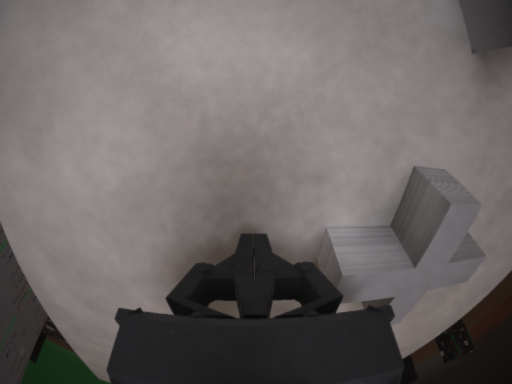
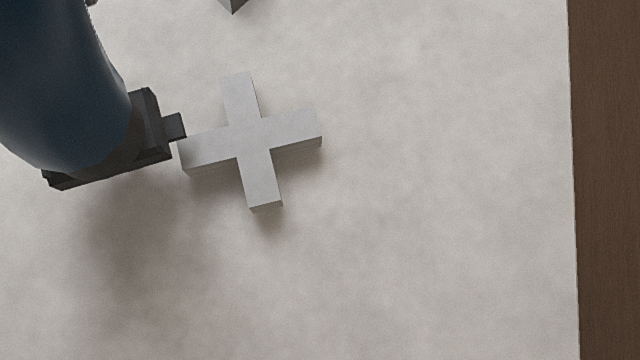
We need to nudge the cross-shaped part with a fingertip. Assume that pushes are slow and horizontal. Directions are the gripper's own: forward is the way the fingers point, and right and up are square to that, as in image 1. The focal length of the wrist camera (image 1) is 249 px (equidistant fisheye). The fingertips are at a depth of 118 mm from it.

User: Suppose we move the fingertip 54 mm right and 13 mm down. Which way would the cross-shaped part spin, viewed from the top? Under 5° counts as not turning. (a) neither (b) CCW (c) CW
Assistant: a
